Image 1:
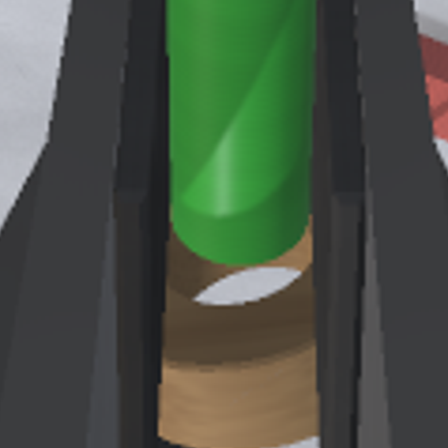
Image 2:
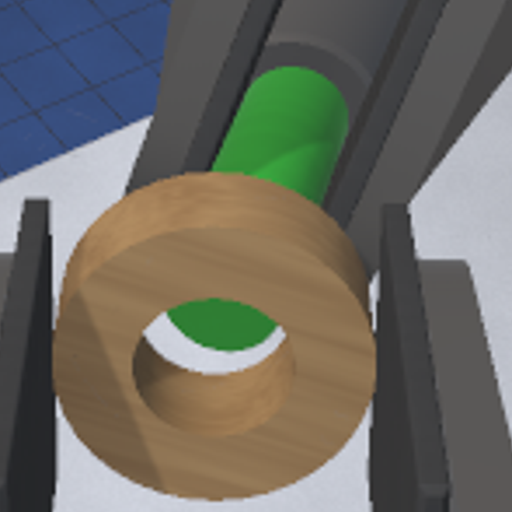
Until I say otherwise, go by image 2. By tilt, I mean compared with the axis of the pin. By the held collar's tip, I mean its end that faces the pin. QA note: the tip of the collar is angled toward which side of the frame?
Left

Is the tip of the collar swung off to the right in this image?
No.
